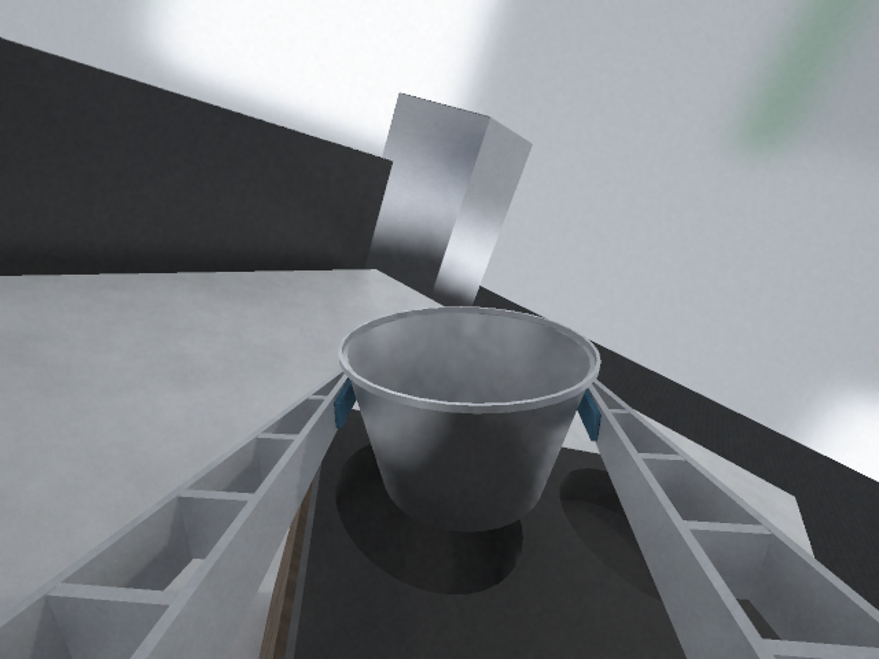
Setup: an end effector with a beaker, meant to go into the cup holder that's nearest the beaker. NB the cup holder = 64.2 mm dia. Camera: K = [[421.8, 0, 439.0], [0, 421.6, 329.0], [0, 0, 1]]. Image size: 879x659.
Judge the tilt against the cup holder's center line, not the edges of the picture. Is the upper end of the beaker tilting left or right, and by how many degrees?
Left, 17 degrees
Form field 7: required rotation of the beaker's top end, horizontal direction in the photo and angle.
Right, 17°
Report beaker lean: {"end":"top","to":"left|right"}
{"end":"top","to":"left"}
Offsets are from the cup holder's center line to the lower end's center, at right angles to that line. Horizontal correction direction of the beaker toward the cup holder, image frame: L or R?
L
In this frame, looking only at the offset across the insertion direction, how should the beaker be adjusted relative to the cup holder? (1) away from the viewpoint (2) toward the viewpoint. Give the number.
2
